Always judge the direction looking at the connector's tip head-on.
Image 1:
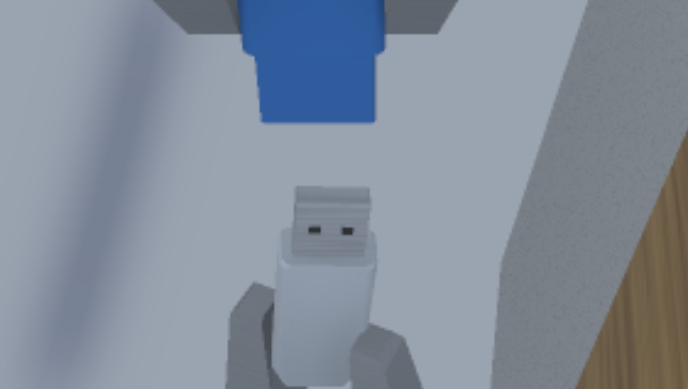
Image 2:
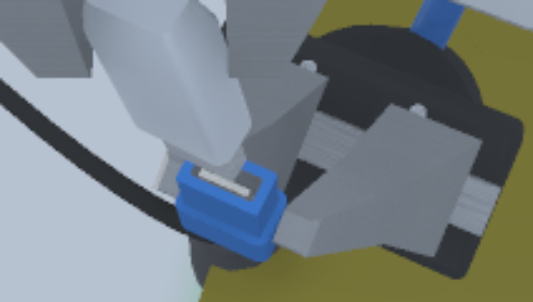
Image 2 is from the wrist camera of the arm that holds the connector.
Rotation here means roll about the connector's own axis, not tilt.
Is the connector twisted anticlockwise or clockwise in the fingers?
anticlockwise
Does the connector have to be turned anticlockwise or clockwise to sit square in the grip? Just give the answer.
clockwise
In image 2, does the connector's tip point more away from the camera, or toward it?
away
